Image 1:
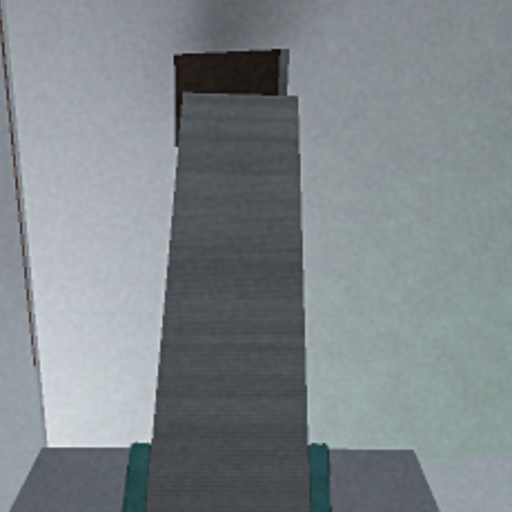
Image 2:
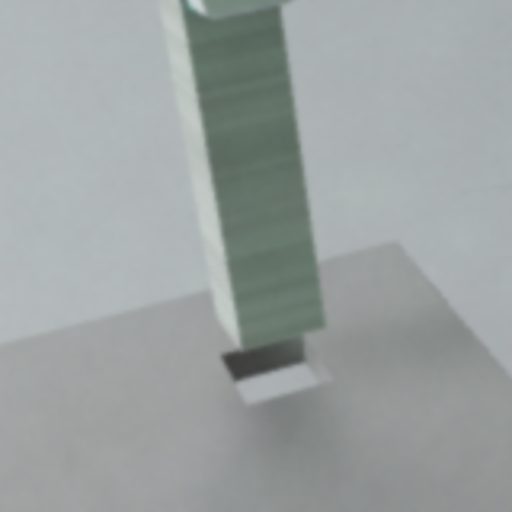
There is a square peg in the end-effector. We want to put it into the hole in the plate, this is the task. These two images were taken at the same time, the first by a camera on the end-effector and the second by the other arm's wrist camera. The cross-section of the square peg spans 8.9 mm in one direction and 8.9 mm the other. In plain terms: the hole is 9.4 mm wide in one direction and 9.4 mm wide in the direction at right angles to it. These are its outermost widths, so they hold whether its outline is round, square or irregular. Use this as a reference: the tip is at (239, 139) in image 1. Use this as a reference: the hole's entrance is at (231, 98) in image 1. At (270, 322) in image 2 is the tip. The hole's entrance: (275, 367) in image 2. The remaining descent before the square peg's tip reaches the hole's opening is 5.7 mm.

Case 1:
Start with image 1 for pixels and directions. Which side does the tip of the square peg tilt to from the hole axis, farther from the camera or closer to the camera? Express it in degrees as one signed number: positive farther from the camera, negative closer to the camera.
1
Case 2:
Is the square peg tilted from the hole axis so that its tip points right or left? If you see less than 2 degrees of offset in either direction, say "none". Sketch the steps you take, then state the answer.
Tip at (239, 139)
30 mm back along its center line: (230, 438)
If it were straight, that would be at (304, 432)
The difference has a component of 73.1 px left
At about 16.25 px/mm, that's 73.1 / 16.25 = 4.5 mm
Its rear end leans asin(4.5 / 30) = 9° that way, so its tip points right
Answer: Right
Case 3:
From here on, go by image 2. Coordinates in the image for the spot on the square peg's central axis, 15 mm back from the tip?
(248, 185)
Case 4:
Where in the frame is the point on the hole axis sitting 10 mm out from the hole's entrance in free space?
(266, 287)
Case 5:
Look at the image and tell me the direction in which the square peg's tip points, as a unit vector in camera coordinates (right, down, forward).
[0.13, 0.87, 0.47]
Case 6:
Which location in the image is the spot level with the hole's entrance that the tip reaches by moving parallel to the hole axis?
(275, 366)
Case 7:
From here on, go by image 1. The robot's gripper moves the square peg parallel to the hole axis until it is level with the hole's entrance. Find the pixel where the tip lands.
(230, 98)
